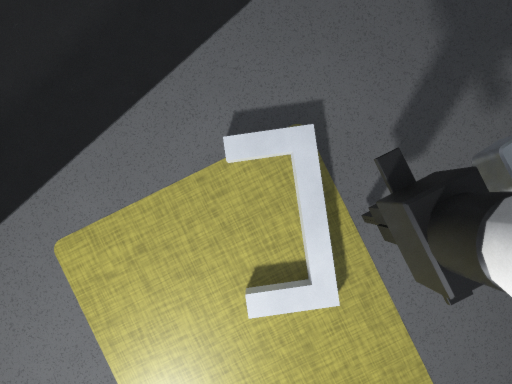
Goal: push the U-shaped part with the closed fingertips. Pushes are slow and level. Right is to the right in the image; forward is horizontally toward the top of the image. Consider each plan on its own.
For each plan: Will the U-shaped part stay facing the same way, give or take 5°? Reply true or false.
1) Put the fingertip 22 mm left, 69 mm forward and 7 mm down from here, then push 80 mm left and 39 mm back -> false
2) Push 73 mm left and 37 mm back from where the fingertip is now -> false
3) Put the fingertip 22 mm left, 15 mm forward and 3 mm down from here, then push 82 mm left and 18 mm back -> false
